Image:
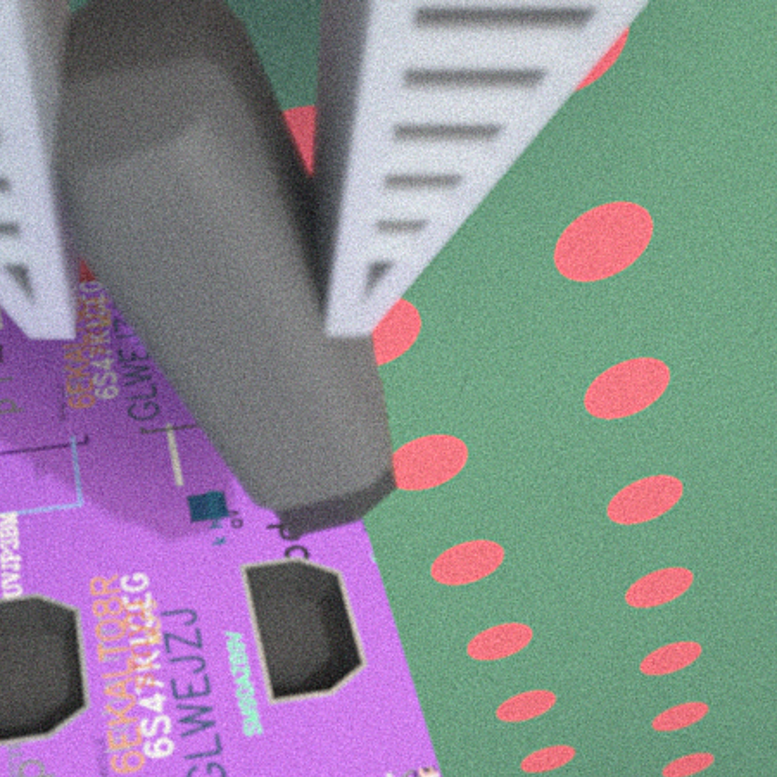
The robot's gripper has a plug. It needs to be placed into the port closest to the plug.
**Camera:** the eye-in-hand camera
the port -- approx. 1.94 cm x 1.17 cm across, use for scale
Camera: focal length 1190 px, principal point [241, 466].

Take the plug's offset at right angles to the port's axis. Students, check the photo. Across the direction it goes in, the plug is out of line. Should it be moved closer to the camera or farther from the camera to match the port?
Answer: Farther
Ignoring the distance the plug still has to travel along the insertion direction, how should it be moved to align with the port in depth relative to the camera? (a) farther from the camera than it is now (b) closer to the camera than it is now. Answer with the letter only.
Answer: a
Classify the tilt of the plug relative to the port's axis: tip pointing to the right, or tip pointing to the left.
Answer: right
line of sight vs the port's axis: 32.3°
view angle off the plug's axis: 38.2°
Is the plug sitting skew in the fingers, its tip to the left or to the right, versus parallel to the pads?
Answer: right
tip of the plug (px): [337, 447]
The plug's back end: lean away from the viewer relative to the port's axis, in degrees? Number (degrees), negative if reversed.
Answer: -7.9
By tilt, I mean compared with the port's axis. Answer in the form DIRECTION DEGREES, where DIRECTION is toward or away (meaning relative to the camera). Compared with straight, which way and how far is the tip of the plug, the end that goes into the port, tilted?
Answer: away 7.9
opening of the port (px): [304, 624]
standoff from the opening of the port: 38 mm
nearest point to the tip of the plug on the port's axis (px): [324, 423]
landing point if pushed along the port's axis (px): [314, 646]
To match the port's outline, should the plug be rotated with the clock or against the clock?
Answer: against
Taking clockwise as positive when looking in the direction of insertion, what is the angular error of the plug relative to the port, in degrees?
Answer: 8.4°
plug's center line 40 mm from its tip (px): [175, 152]
